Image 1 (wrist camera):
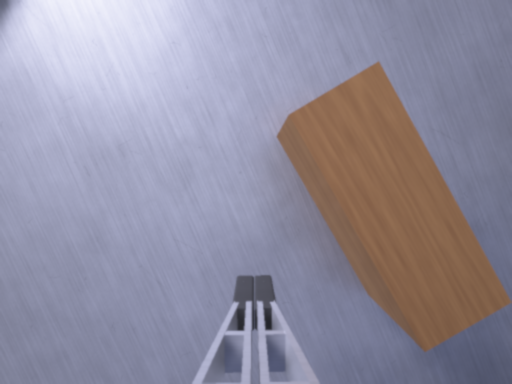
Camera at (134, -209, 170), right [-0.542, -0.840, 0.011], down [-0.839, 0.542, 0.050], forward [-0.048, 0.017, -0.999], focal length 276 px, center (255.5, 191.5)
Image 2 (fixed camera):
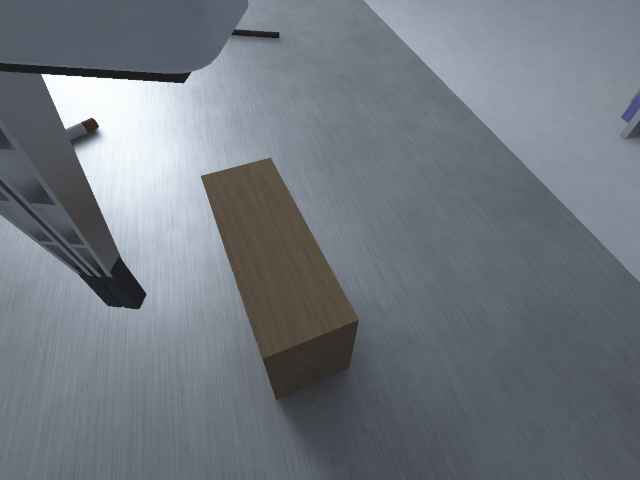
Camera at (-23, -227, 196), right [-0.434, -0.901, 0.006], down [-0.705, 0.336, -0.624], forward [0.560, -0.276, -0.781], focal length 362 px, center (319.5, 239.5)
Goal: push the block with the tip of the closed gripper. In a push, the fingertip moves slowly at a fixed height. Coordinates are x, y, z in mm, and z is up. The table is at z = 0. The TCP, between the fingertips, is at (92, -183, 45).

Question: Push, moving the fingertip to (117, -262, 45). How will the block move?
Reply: It slides, and turns clockwise by about 35° (seen from above).

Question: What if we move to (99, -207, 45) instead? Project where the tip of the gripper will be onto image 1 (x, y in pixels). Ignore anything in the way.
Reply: (291, 244)

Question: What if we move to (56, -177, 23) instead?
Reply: (281, 328)
